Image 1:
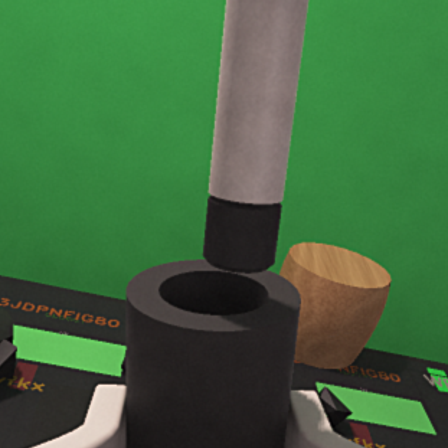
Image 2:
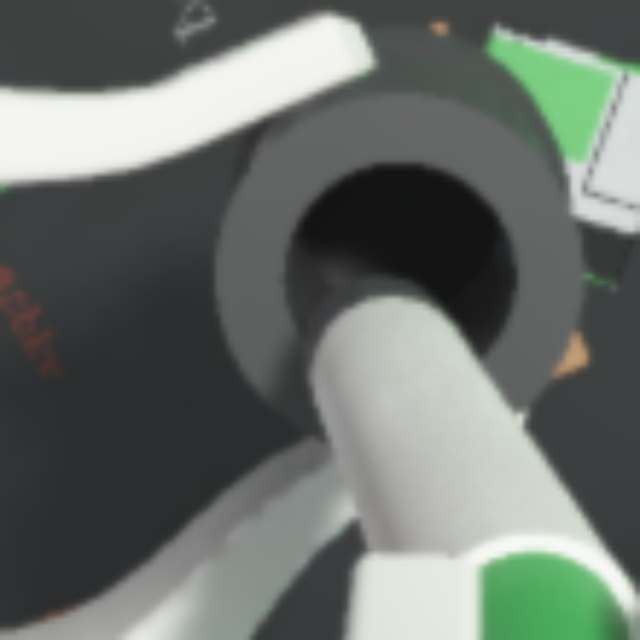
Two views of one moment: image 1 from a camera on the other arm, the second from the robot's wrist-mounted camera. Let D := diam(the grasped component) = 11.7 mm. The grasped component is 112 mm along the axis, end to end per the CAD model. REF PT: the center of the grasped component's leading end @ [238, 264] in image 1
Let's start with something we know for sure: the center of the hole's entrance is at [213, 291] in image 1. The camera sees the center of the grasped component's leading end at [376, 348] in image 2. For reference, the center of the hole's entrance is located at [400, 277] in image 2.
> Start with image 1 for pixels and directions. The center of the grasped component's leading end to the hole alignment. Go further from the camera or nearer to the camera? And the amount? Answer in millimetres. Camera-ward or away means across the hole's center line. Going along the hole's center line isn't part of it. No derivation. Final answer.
Further, 3.3 mm
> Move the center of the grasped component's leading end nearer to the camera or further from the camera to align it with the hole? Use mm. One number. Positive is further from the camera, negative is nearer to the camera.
3.3
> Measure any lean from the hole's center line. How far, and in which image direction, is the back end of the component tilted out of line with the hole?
2° to the right
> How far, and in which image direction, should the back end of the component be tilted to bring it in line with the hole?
2° to the left
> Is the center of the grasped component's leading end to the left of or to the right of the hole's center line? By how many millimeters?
Right, 3.7 mm
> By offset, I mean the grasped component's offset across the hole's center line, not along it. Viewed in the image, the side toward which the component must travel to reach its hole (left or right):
Left
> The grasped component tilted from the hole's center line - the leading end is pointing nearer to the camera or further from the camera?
Nearer
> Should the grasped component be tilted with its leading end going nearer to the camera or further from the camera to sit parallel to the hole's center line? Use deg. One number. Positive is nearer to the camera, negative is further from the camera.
-5
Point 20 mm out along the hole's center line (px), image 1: [220, 175]
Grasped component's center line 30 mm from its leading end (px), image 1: [259, 68]
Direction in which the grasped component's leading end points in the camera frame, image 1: [-0.10, 0.93, 0.34]
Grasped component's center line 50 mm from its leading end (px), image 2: [450, 493]
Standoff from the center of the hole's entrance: 6.5 mm
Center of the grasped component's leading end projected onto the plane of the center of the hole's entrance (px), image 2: [377, 334]
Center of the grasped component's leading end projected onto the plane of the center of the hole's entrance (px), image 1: [235, 300]
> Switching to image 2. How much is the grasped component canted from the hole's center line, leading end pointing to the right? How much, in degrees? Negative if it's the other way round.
-6
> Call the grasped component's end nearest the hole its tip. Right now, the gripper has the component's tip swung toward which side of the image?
Left
